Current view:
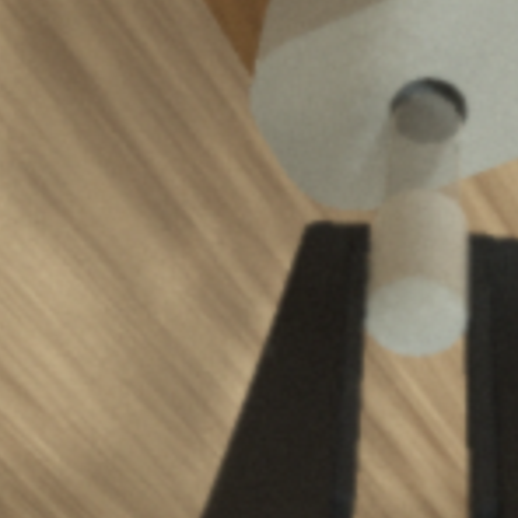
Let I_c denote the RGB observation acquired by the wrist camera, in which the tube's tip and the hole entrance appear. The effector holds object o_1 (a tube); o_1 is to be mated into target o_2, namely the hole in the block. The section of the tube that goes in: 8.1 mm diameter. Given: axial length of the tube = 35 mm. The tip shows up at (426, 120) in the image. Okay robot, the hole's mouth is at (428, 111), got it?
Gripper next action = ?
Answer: It's lined up and straight, so guide it straight in.
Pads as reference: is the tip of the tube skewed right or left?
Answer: right
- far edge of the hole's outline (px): (428, 143)
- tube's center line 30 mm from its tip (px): (417, 283)
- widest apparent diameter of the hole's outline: 78 px
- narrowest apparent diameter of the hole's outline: 66 px
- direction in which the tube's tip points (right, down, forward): [0.08, -0.62, 0.78]
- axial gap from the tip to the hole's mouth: 2 mm
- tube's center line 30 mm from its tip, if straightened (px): (426, 284)
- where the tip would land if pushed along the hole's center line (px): (426, 109)
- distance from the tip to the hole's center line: 0 mm
